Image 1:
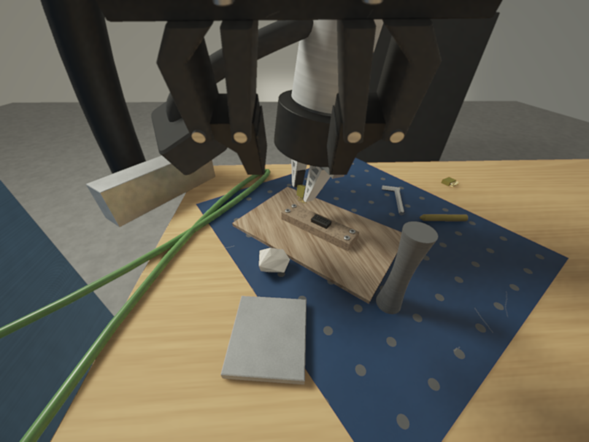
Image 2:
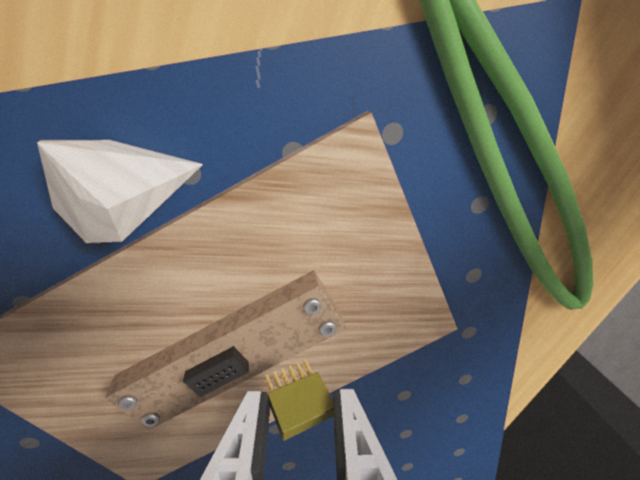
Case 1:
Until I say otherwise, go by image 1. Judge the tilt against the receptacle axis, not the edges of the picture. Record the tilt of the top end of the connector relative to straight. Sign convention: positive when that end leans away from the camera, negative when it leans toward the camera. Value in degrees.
21°
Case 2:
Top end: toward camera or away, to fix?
toward
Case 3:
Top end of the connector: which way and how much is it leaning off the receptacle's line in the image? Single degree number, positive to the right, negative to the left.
3°
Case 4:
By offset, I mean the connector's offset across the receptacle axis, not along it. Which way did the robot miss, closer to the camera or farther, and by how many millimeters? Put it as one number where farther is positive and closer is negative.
+14 mm
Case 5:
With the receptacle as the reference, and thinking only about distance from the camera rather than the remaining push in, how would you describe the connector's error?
Further from the camera than the target
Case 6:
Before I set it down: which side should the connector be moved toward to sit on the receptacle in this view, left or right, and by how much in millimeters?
Right, 22 millimeters
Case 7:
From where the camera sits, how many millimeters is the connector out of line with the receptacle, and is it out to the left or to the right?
22 mm, to the left
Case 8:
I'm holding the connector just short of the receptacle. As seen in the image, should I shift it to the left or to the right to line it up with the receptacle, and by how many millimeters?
To the right, 22 mm
